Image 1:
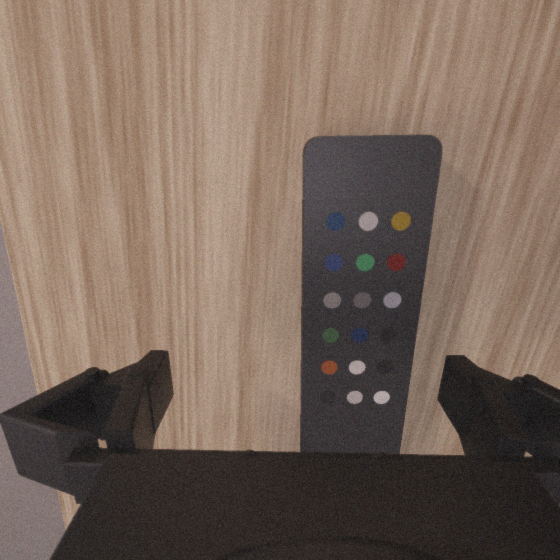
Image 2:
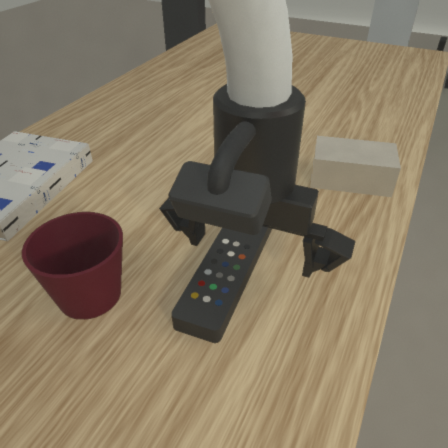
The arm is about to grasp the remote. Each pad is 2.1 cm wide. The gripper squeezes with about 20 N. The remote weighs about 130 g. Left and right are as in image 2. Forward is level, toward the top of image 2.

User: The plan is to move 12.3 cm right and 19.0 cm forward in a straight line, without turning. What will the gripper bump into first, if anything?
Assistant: The box
